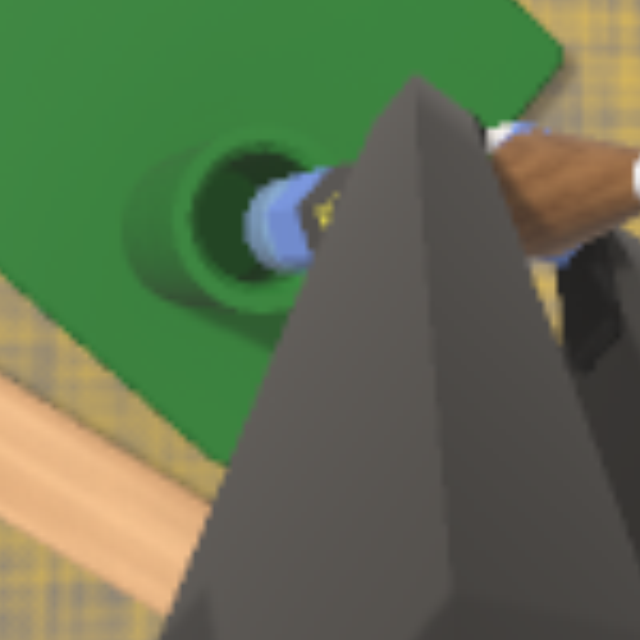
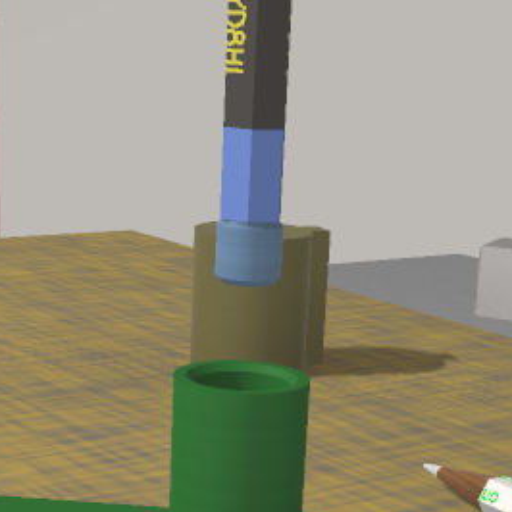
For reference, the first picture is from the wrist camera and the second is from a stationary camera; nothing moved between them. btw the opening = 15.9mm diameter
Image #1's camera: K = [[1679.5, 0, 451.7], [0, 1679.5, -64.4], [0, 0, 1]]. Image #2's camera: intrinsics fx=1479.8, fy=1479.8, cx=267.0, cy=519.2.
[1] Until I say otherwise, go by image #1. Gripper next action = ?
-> It's lined up and straight, so push it straight in.
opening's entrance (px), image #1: x=265, y=217
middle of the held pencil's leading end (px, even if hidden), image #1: x=289, y=225
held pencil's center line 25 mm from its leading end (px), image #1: x=349, y=217
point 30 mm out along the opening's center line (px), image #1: x=329, y=207
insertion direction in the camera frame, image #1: [-0.32, 0.19, 0.93]
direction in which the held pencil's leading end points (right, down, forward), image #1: [-0.32, 0.19, 0.93]
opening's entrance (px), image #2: x=241, y=376
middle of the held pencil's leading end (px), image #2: x=247, y=281
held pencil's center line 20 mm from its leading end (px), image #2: x=253, y=151
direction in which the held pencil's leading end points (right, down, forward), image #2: [-0.05, 0.94, 0.33]
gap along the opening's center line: 15.7 mm
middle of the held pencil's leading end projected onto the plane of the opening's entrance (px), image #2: x=242, y=378
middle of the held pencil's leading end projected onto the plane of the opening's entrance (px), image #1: x=259, y=229
